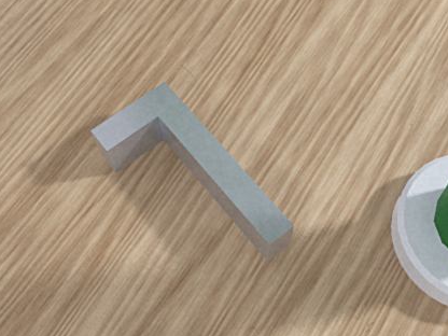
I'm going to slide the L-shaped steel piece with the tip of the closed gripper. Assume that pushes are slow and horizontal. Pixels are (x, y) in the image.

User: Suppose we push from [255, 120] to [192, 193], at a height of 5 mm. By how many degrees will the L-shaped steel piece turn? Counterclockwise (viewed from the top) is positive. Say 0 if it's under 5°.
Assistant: -27
